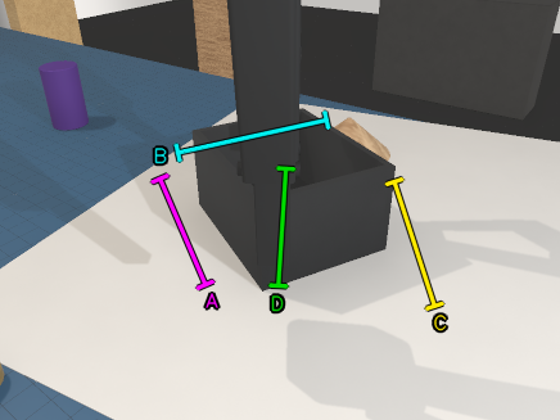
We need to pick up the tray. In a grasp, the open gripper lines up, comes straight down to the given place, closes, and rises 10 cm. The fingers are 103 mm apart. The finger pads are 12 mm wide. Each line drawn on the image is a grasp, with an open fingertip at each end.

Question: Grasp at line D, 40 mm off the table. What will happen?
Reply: It's held firmly, and lifts cleanly.
